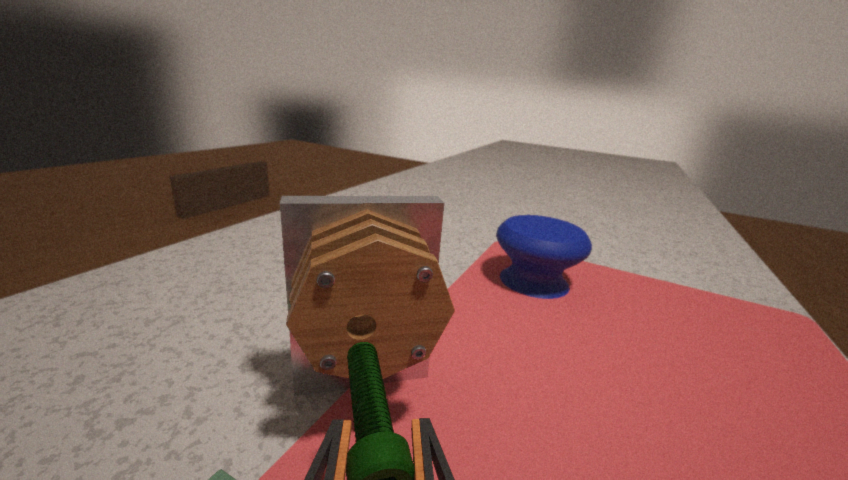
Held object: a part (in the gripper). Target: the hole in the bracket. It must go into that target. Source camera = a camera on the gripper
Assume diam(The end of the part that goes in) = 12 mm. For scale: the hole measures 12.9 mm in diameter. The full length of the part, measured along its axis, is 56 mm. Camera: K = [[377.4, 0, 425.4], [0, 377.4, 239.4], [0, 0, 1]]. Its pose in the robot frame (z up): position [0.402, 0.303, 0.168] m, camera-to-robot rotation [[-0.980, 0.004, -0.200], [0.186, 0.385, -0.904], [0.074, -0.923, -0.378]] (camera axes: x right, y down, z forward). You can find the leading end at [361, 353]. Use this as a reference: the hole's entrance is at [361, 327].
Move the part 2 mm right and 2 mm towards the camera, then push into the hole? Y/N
Yes. It's already straight, so go ahead.
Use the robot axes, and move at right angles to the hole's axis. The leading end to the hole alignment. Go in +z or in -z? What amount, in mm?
+z, 2 mm
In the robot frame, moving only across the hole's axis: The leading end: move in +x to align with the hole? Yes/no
no
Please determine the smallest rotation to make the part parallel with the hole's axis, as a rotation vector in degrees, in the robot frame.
[0, 0, 0]
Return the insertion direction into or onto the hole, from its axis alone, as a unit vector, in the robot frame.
[0.07, -1.00, 0.00]
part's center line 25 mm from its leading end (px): [369, 401]
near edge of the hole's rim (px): [359, 314]
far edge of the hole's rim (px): [363, 339]
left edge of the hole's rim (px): [346, 330]
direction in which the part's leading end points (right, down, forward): [-0.25, -0.38, 0.89]
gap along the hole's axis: 15 mm
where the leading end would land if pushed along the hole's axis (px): [358, 331]
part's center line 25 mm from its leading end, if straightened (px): [369, 401]
